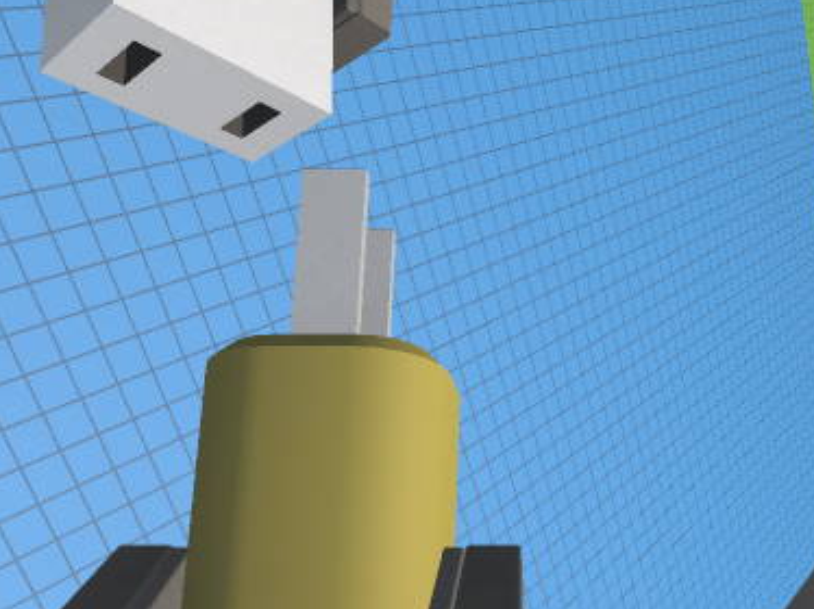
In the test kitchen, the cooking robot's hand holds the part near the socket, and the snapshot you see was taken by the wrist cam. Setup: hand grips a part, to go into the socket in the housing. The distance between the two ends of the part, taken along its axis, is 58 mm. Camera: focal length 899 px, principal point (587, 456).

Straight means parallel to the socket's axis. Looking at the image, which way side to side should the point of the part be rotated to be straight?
Left

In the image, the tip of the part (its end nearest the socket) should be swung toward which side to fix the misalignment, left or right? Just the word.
left

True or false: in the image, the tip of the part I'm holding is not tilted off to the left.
True

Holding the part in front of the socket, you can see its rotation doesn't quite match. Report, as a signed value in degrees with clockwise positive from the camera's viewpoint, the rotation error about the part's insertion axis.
+38 degrees

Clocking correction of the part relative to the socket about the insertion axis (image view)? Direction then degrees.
CCW 38 deg

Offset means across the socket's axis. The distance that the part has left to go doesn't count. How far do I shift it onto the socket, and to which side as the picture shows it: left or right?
15.9 mm to the left

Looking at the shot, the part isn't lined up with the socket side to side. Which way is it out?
Right

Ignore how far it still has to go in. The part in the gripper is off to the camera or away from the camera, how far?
Away from the camera, 3.5 mm.

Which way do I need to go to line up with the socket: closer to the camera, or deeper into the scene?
Closer to the camera.

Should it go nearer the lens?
Yes
